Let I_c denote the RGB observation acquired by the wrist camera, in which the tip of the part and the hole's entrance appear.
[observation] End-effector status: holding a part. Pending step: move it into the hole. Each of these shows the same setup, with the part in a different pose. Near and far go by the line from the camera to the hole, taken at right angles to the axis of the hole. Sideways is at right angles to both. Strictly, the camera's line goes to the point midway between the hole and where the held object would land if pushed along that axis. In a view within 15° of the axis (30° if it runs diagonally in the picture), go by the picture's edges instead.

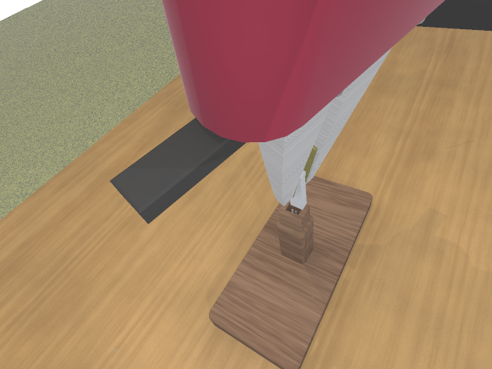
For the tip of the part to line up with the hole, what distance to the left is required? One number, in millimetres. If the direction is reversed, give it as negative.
2.6

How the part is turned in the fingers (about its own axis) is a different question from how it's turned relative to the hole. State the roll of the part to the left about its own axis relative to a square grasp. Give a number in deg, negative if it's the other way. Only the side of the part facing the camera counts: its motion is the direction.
-11

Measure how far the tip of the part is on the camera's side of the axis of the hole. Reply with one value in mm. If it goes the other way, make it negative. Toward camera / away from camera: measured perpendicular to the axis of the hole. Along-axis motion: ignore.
0.8

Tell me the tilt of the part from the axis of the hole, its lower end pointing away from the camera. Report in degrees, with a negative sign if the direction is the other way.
3

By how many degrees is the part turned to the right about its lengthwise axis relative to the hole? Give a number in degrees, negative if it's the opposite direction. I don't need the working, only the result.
-4

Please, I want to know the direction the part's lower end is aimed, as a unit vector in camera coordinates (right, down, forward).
[0.19, 0.61, 0.77]

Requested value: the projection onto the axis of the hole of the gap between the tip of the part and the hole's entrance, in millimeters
4.7

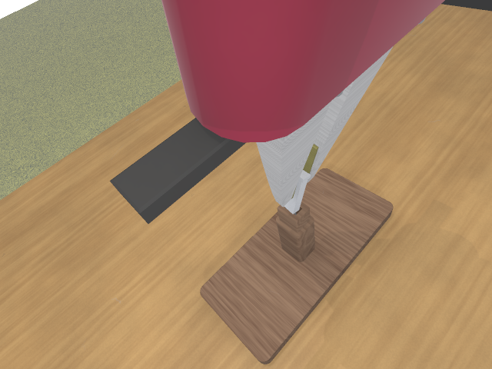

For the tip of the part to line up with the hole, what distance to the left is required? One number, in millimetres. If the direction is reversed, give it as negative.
-1.1

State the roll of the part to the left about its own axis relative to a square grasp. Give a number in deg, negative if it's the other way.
5

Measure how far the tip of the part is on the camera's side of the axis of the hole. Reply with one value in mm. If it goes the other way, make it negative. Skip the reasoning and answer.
1.1

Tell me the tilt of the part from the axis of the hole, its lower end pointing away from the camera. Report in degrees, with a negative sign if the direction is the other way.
-4

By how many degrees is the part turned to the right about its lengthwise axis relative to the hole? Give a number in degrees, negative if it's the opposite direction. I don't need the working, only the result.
-4

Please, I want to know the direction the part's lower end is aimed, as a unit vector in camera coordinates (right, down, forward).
[-0.05, 0.68, 0.73]

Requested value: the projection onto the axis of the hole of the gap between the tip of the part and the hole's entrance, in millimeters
1.6

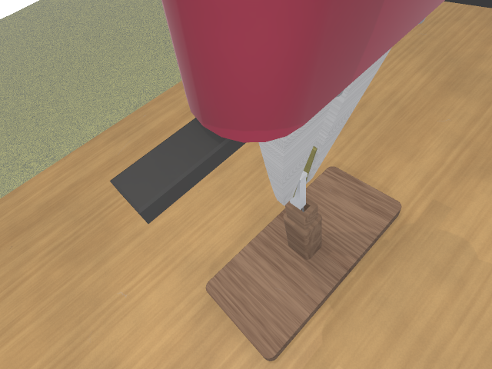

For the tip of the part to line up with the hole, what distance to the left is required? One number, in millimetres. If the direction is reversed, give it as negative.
-1.6

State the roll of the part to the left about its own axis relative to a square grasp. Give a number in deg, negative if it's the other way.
0

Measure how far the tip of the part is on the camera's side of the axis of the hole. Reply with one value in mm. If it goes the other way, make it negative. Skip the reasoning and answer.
-0.7

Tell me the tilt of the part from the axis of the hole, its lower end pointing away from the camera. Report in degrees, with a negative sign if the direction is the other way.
2

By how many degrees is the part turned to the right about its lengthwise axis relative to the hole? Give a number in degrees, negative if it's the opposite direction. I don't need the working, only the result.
1

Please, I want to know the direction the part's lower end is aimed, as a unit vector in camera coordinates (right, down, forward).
[0.16, 0.59, 0.79]

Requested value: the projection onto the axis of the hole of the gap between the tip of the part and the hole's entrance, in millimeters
0.3

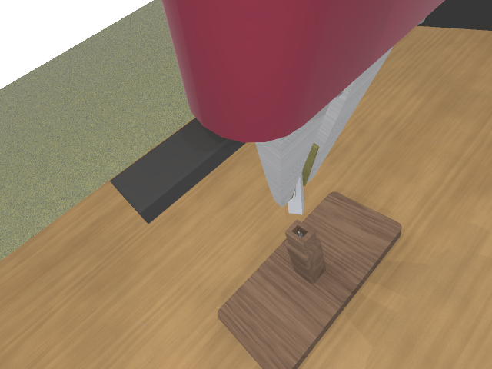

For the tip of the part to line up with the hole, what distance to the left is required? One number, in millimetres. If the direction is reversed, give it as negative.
1.1

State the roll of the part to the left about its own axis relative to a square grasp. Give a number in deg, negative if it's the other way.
-28

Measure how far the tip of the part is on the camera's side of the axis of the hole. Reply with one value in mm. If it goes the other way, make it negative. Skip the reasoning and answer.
1.3

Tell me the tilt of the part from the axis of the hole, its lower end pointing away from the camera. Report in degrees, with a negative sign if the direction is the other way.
-11

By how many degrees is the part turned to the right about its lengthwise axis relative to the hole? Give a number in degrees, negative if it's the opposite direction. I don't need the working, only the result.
28

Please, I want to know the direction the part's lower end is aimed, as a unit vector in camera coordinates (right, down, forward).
[0.15, 0.81, 0.56]

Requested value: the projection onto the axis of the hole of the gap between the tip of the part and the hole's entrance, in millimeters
20.1

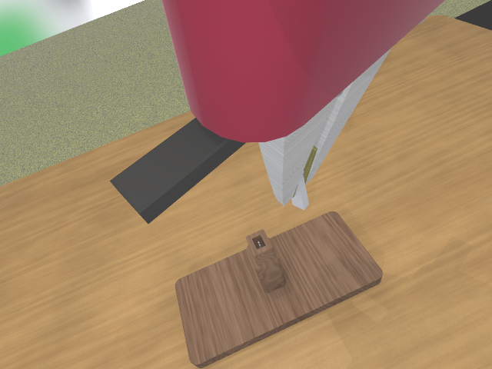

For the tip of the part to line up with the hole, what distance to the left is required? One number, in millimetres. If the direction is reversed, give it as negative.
26.7

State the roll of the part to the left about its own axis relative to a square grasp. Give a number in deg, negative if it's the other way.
-6

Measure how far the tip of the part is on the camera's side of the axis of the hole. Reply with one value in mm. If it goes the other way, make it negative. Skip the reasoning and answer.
-6.3

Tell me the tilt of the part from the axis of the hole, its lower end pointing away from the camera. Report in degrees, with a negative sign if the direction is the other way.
0

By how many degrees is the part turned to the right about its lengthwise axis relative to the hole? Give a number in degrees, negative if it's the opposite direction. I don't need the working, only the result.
29

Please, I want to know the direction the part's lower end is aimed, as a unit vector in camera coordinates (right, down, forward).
[0.27, 0.64, 0.72]

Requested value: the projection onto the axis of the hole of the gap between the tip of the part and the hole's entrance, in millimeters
15.9

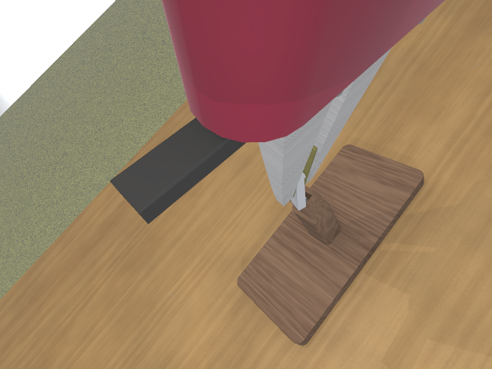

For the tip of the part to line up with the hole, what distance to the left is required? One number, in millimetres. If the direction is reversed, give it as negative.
-4.6

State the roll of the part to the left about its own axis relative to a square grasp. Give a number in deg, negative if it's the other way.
17

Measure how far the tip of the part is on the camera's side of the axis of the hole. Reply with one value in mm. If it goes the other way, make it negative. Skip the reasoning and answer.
3.5

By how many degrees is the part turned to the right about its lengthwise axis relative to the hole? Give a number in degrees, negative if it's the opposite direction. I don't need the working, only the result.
-16

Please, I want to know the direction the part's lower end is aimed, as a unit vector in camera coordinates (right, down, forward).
[0.19, 0.61, 0.77]

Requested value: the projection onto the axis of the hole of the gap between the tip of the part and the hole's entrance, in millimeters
0.9
